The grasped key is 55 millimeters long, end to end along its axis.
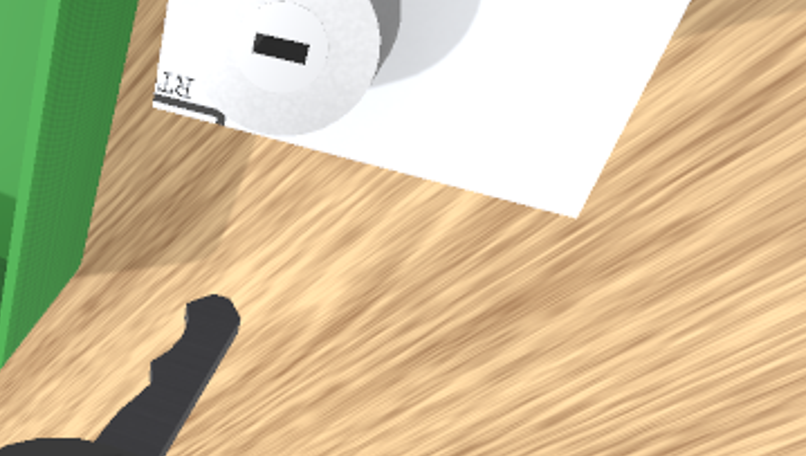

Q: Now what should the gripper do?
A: Turn the grasped key 3° clockwise, as seen from its rear end. Move the grasped key 10 mm left and 9 mm toward the top of the picture. Then guide it straight in.

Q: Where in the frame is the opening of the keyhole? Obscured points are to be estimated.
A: x=280, y=48

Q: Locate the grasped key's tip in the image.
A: x=220, y=303

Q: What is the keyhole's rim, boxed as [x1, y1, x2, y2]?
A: [251, 32, 310, 64]

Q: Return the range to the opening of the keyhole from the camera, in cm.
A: 16.6 cm

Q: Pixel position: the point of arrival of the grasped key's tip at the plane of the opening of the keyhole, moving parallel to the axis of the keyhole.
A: x=329, y=126
